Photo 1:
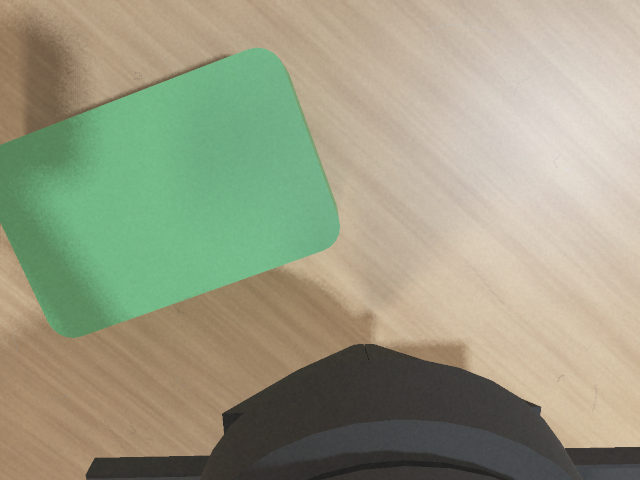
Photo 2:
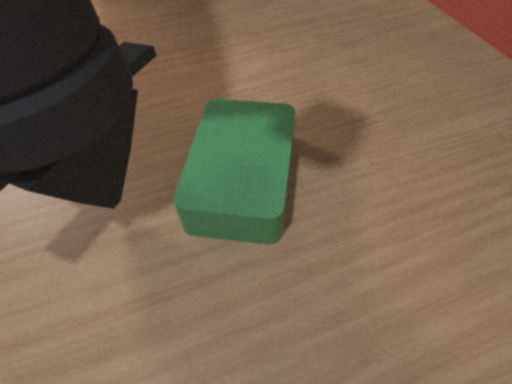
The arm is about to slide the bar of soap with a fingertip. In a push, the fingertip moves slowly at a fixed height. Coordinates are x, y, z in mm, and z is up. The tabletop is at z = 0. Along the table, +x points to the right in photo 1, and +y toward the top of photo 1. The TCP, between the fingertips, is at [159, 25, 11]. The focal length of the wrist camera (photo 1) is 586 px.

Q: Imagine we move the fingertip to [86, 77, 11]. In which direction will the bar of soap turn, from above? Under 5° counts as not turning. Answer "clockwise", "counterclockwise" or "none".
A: clockwise

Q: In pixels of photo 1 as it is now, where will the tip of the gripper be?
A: [103, 186]

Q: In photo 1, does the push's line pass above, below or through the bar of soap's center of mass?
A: Below it
